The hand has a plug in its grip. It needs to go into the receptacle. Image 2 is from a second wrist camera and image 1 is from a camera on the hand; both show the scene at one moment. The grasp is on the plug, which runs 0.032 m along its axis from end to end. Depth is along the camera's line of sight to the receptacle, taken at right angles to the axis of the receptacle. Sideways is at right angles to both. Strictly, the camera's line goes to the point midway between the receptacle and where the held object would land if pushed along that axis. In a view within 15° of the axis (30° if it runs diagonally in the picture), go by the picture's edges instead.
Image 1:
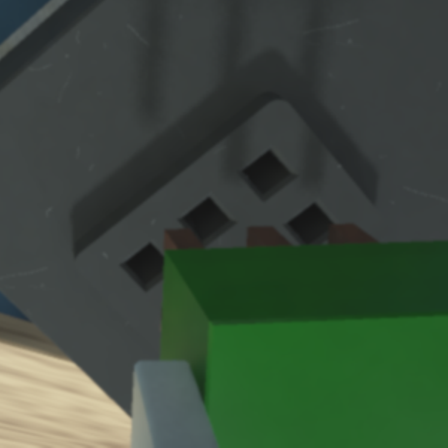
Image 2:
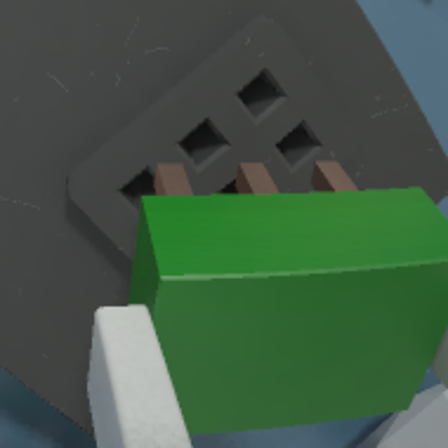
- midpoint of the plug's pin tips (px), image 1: [256, 277]
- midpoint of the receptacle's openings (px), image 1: [230, 246]
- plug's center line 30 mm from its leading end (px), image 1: [379, 419]
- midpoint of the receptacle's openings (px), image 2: [222, 170]
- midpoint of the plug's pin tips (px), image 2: [242, 209]
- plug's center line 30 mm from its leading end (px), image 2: [302, 348]
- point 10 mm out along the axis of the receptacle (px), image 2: [243, 199]
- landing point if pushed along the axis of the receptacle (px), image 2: [219, 176]
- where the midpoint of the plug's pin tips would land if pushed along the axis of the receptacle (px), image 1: [233, 240]
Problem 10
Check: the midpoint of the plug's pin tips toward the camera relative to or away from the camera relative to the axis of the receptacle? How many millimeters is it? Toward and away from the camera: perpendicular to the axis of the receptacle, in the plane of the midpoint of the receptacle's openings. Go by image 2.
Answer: away, 0.6 mm
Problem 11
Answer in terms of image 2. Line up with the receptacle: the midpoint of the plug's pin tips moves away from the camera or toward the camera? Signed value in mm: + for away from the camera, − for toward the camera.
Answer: -0.6
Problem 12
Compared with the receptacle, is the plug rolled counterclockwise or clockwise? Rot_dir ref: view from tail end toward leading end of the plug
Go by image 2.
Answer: clockwise
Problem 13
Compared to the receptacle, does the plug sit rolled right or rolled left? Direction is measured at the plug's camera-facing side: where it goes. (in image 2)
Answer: right
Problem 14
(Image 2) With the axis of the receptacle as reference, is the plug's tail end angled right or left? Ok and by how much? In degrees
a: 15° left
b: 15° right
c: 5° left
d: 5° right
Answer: c
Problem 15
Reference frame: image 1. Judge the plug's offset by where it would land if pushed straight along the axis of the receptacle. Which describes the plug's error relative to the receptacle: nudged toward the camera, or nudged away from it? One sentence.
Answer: It's nudged toward the camera.
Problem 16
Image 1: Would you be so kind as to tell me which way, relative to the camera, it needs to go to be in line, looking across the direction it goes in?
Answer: Away from the camera
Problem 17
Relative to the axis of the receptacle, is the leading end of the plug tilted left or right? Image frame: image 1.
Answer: left
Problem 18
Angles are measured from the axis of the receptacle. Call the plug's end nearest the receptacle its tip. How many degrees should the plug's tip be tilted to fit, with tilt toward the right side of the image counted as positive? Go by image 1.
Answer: 5°
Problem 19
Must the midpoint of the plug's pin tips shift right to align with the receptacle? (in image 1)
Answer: no
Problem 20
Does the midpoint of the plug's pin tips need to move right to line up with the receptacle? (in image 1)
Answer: no
